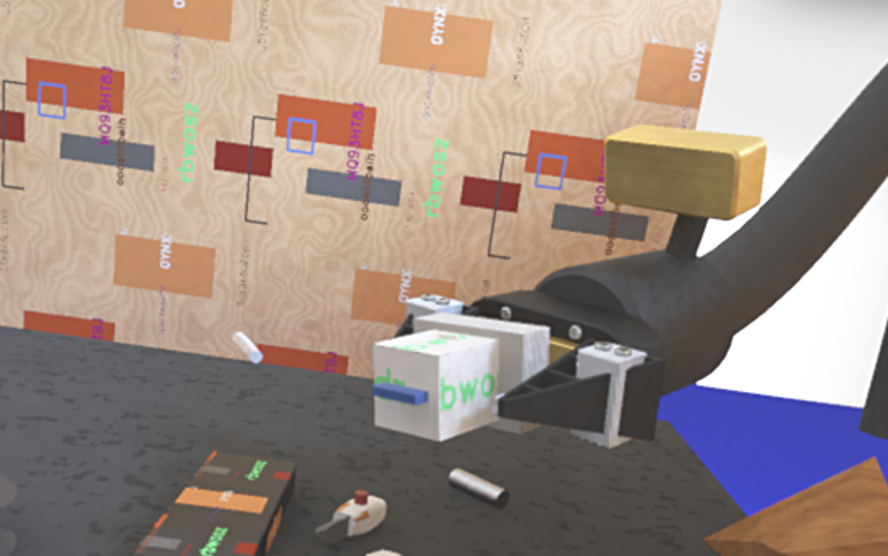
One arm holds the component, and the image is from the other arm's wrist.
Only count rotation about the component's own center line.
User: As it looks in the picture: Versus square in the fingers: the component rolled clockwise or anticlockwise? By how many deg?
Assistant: Anticlockwise, 6 degrees

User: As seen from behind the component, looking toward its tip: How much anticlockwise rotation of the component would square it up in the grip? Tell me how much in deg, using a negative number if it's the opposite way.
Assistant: 6

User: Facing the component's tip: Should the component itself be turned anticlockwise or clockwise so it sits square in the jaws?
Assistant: Clockwise
